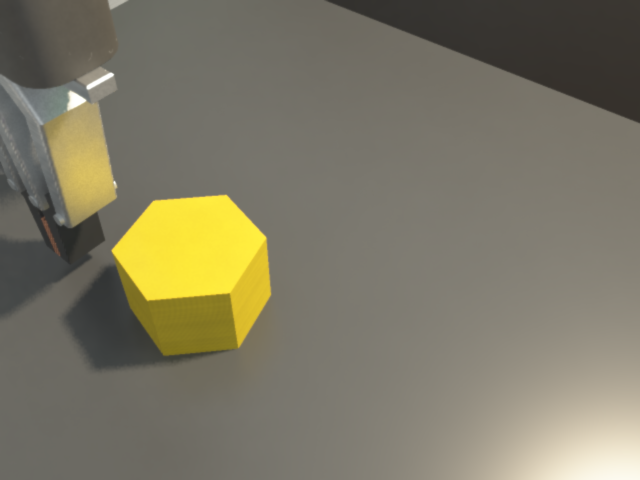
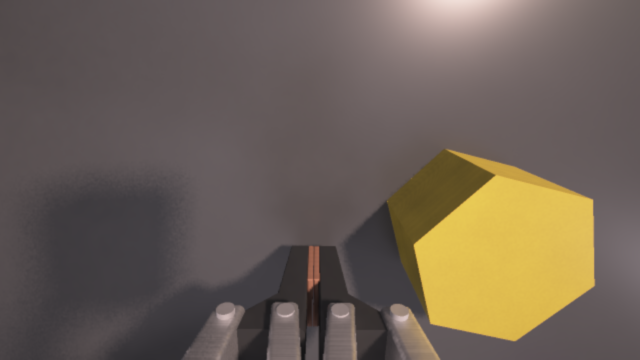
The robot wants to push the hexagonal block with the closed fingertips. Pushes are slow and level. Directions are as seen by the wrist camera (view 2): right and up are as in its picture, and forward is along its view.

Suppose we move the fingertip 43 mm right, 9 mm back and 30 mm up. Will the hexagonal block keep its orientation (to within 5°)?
No

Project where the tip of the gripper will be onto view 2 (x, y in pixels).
(434, 187)

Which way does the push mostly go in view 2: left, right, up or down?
right

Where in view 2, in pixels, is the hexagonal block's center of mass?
(476, 237)

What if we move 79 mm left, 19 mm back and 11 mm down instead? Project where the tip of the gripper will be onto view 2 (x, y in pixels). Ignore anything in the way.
(65, 318)
